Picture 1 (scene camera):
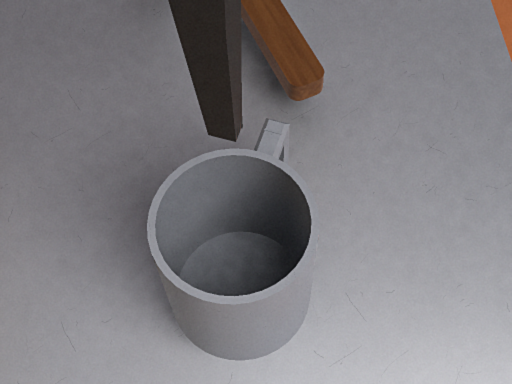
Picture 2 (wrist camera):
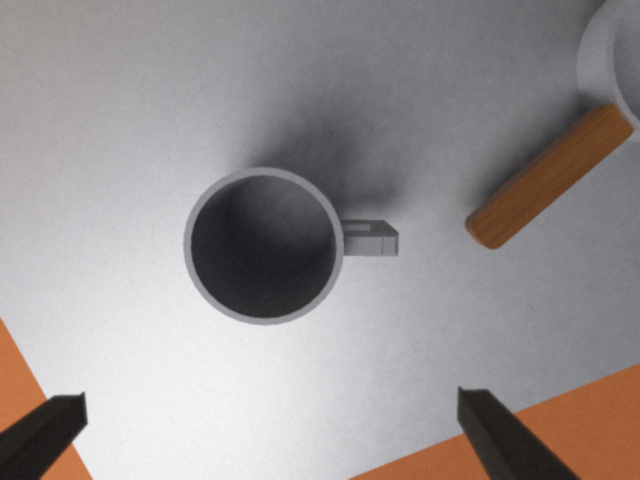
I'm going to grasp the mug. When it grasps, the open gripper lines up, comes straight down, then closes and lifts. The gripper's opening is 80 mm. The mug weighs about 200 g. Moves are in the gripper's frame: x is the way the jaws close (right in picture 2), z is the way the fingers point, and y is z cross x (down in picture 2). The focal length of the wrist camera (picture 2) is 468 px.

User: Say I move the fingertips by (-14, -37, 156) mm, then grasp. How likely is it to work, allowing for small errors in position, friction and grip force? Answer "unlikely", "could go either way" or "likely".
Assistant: could go either way

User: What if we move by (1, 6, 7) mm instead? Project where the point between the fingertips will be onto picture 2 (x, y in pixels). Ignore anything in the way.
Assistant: (280, 413)

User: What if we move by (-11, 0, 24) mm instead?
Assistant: (240, 359)

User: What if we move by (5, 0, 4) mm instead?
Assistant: (295, 395)

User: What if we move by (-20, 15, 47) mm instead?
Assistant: (226, 374)

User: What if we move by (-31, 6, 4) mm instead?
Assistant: (137, 420)

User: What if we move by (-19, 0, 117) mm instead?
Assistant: (254, 276)

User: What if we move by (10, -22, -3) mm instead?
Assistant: (317, 312)

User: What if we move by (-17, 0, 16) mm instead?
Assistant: (209, 374)
